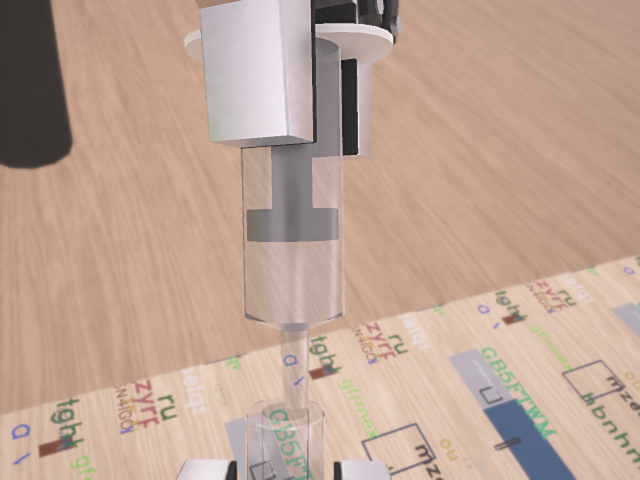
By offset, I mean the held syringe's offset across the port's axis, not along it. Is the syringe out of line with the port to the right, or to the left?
right

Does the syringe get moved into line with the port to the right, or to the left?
left

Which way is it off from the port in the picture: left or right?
Right

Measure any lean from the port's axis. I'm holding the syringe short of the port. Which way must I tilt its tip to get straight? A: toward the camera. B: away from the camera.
B

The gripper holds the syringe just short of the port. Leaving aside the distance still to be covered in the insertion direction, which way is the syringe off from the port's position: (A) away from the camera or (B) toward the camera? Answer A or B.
B
